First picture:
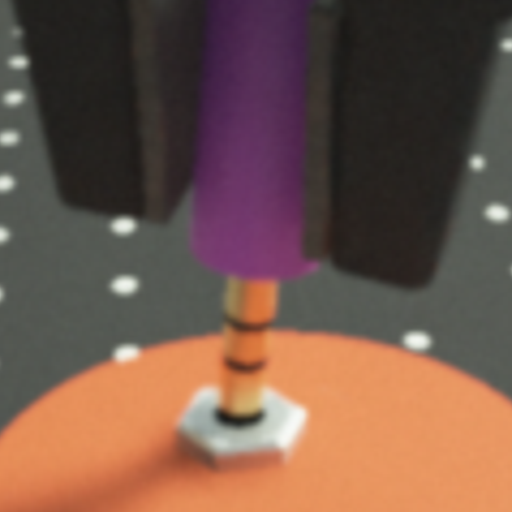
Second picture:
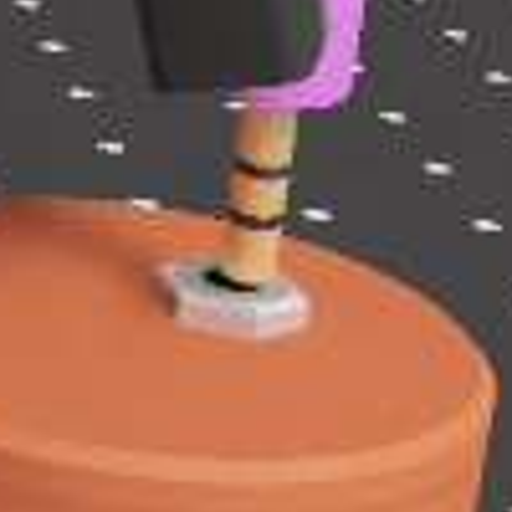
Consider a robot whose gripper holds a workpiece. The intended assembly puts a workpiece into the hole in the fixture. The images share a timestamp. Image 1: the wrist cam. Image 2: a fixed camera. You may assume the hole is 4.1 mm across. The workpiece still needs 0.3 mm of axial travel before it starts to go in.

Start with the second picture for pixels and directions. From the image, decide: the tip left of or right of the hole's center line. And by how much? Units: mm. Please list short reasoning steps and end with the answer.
Tip at x=246, y=278, hole at x=232, y=281
Gap along the axis ≈ 0.3 mm
Pushed straight in, it lands at x=245, y=282
Its miss has a component of 12.4 px right
Scale that way ≈ 15.7 px/mm
Offset = 12.4 / 15.7 = 0.8 mm
Answer: 0.8 mm right
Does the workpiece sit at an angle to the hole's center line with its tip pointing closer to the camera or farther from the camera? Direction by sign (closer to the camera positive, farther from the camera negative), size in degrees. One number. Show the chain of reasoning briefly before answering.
Tip at x=246, y=278
10 mm back along its center line: x=266, y=136
If it were straight, that would be at x=268, y=130
The difference has a component of 5.0 px closer to the camera
At about 4.62 px/mm, that's 5.0 / 4.62 = 1.1 mm
Its back end leans asin(1.1 / 10) = 6° that way, so its tip points farther from the camera
Answer: -6
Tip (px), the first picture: x=239, y=406
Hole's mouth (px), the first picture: x=239, y=414
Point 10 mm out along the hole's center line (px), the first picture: x=236, y=301
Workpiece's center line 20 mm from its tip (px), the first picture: x=263, y=173
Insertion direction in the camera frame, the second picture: [-0.11, 0.94, 0.31]
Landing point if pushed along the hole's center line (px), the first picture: x=239, y=409
